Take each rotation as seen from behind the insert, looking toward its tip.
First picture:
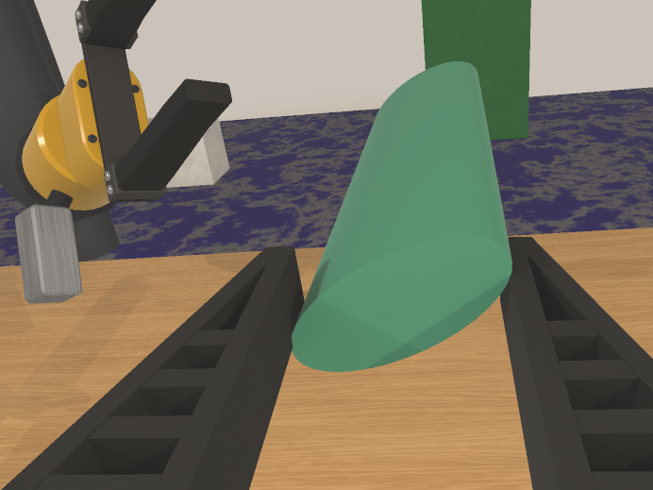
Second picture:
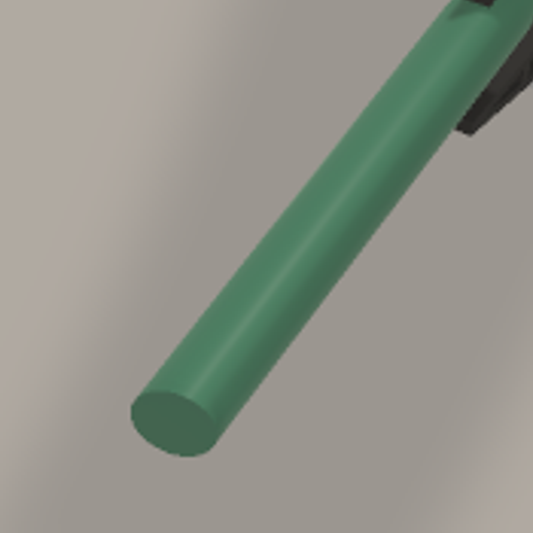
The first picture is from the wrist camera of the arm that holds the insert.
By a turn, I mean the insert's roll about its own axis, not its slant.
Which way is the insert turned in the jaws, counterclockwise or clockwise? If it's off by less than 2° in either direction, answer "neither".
counterclockwise
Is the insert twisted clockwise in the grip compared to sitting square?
no
